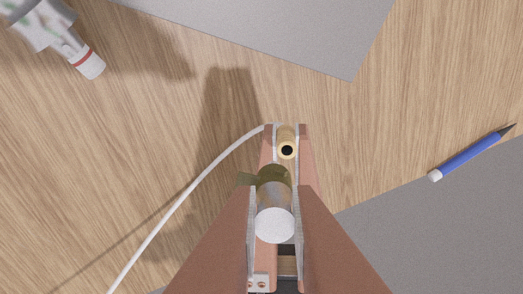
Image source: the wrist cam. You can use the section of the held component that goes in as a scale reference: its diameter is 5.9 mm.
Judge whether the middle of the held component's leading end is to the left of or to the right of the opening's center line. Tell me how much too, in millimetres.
6.9 mm left
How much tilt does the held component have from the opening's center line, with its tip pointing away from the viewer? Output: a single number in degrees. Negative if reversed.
0.0
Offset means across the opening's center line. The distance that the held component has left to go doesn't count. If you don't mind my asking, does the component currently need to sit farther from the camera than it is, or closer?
closer
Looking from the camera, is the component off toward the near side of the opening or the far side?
Far side
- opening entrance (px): [286, 150]
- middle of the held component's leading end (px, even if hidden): [273, 165]
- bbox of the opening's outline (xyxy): [280, 144, 293, 155]
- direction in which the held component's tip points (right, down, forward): [0.02, -0.39, 0.92]
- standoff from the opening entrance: 11.0 mm
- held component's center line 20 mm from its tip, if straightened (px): [273, 186]
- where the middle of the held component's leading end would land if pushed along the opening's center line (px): [273, 155]
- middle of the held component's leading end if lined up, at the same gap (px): [287, 159]
